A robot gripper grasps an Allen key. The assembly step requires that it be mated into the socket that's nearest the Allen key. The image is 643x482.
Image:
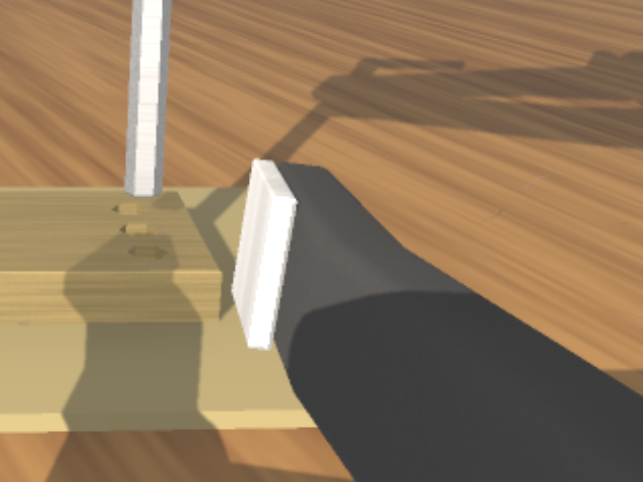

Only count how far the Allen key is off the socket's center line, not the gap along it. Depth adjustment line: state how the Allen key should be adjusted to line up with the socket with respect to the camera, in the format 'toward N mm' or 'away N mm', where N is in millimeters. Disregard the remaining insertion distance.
toward 2 mm

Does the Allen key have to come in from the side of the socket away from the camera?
Yes

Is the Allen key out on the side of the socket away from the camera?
Yes

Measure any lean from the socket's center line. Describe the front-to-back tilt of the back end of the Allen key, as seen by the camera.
Leaning away from the camera

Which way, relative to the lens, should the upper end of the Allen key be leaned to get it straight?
Toward the lens

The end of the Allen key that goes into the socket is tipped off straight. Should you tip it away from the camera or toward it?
away
